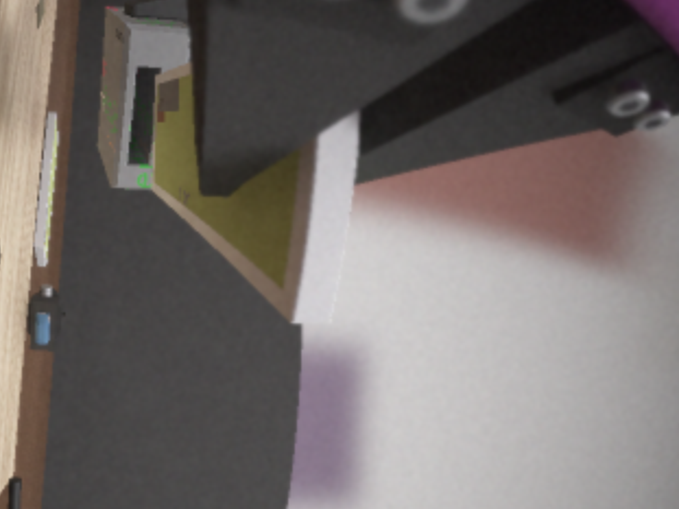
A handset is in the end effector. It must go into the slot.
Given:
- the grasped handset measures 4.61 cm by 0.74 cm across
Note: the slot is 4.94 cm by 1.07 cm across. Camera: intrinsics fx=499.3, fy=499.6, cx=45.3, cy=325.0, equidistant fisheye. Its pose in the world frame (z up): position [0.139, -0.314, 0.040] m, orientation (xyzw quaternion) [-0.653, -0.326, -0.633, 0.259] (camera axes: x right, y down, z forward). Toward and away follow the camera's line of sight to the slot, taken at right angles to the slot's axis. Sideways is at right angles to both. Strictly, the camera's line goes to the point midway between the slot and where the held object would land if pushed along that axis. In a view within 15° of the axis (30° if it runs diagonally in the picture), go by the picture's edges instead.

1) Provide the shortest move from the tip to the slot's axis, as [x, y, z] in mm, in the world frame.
[6.3, 0.3, 0.1]
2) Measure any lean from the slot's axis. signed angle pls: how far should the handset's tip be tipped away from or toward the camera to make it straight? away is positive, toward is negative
-19.0°
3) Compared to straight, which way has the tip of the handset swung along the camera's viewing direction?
Away from the camera
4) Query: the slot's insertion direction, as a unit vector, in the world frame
[-0.05, 0.99, -0.14]
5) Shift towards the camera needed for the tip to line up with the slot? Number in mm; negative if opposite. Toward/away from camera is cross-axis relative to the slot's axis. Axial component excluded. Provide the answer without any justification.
-5
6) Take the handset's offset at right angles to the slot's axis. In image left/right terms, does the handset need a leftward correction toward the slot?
Yes
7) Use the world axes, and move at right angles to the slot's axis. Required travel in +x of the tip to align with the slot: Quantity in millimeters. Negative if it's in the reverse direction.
6
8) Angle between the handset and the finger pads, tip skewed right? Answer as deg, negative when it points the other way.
2.1
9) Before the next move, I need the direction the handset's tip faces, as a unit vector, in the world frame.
[0.29, 0.95, -0.06]
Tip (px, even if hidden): x=162, y=133
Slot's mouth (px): x=143, y=118
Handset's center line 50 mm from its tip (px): x=194, y=140
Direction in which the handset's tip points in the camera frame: [0.03, -0.41, 0.91]
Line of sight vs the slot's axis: 23.9 deg
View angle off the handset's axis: 11.2 deg
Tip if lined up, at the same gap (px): x=161, y=147
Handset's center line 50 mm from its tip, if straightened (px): x=199, y=194
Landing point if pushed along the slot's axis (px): x=144, y=105
